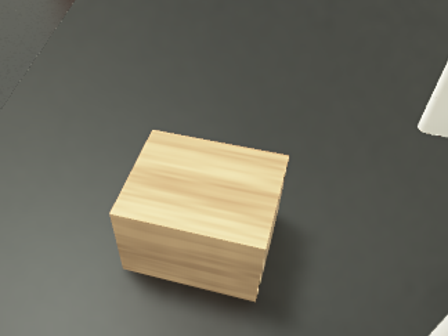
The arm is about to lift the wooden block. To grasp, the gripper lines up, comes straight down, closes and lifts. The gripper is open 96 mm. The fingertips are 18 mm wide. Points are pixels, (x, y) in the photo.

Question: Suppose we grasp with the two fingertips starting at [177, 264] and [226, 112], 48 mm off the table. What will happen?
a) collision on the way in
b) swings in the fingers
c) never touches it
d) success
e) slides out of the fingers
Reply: c
